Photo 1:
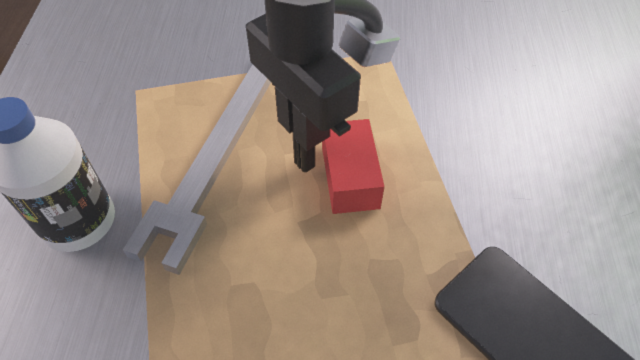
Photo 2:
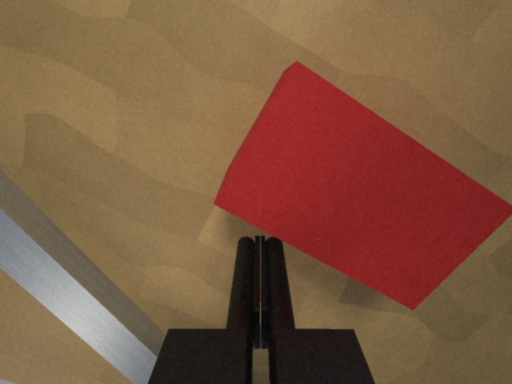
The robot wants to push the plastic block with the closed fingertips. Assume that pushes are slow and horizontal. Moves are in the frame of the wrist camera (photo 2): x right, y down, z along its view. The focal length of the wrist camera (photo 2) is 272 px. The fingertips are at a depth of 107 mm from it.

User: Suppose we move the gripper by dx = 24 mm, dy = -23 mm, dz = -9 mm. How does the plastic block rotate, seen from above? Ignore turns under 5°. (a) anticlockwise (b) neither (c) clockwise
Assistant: b

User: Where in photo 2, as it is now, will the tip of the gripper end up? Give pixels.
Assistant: [327, 193]
